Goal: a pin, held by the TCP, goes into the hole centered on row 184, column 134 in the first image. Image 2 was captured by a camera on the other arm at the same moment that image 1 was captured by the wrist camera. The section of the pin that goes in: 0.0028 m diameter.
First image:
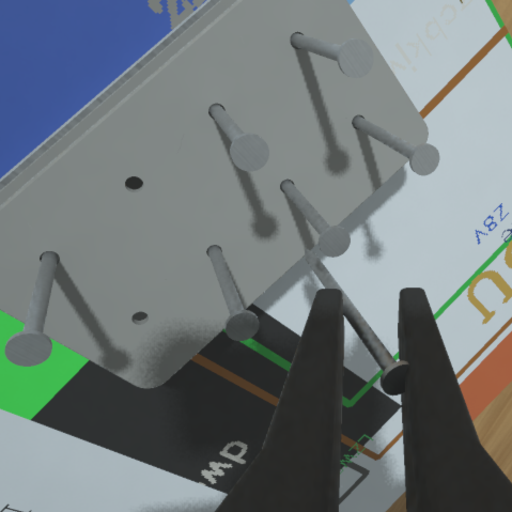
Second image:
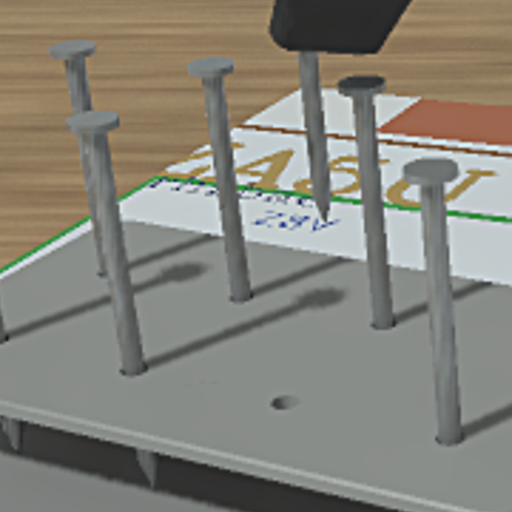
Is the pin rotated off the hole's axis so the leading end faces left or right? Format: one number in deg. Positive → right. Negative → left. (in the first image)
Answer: 0.0
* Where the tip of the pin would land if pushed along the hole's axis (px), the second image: (330, 272)
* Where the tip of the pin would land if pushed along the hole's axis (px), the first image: (296, 237)
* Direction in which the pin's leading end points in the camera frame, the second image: [0.02, 0.91, 0.42]
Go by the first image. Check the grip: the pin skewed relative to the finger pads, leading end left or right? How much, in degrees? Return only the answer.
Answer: 22.9° left
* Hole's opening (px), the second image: (285, 402)
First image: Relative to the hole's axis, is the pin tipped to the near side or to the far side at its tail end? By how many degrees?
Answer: 0.0°
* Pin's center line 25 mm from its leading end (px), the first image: (341, 299)
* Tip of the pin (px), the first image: (305, 249)
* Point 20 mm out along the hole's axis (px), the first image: (137, 218)
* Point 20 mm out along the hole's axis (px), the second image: (267, 255)
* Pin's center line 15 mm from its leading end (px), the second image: (314, 123)
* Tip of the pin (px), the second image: (325, 222)
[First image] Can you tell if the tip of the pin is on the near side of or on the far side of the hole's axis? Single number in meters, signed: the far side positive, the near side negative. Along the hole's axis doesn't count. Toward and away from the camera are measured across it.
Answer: 0.027
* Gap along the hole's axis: 0.008 m
